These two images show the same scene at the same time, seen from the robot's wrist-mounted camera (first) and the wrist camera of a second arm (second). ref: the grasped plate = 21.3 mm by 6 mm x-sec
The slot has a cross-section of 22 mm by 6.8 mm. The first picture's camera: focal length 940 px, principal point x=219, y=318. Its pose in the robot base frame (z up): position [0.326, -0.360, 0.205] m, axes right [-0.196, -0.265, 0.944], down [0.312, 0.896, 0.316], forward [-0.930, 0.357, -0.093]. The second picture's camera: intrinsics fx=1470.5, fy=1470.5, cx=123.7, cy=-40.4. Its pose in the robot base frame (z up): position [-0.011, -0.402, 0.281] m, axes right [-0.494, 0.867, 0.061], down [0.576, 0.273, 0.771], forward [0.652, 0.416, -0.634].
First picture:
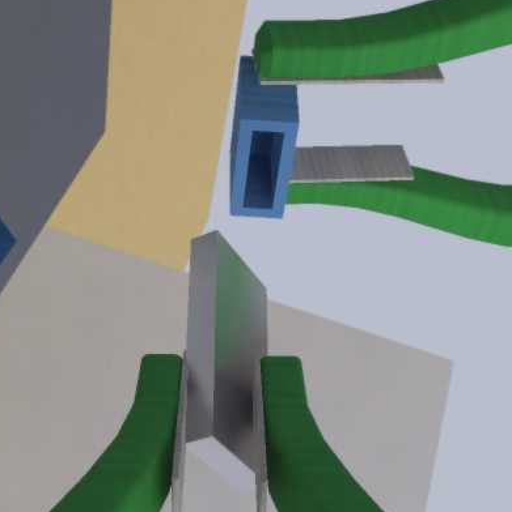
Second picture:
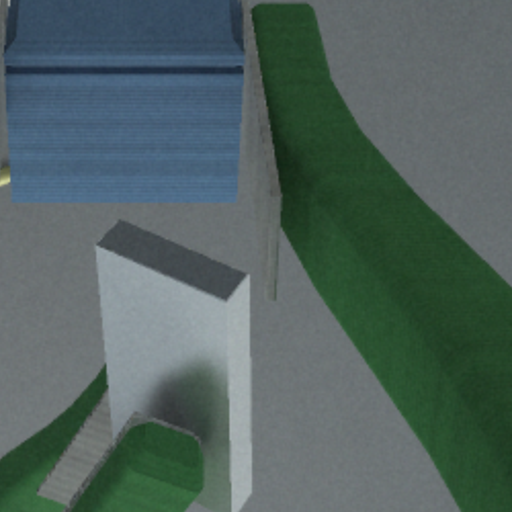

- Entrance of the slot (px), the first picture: x=262, y=171
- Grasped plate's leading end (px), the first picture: x=230, y=263
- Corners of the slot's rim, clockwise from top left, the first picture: x=252, y=130, x=284, y=132, x=272, y=209, x=242, y=207
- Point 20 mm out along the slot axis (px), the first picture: x=264, y=236
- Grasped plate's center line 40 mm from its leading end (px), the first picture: x=228, y=432
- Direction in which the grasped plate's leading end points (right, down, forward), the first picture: [0.01, -0.80, 0.60]
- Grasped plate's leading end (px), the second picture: x=171, y=258
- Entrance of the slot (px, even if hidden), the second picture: x=124, y=169
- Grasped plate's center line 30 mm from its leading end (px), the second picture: x=178, y=403
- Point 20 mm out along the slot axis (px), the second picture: x=124, y=282
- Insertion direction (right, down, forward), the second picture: [0.00, -0.83, -0.55]
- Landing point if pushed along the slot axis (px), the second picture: x=174, y=135
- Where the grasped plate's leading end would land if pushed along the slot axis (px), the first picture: x=230, y=191
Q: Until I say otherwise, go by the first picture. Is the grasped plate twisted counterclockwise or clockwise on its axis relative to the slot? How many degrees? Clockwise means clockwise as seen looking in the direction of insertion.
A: Counterclockwise, 34°
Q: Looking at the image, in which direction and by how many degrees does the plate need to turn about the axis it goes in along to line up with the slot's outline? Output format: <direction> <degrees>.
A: clockwise 34
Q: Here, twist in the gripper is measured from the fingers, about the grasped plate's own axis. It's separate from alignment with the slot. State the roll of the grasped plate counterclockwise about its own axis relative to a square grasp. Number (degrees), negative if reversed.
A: 30
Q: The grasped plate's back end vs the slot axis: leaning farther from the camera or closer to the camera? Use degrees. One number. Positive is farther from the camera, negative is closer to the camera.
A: 3
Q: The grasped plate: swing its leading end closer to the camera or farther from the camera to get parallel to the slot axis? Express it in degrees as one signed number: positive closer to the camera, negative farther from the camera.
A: -3
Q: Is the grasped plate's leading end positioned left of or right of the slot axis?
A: Left
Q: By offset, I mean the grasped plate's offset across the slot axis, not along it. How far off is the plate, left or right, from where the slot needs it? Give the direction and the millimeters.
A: 7 mm left
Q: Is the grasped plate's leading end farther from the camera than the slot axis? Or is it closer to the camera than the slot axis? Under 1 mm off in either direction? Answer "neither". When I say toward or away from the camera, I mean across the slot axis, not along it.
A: Farther
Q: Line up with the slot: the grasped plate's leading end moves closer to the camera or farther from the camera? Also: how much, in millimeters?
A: Closer, 6 mm
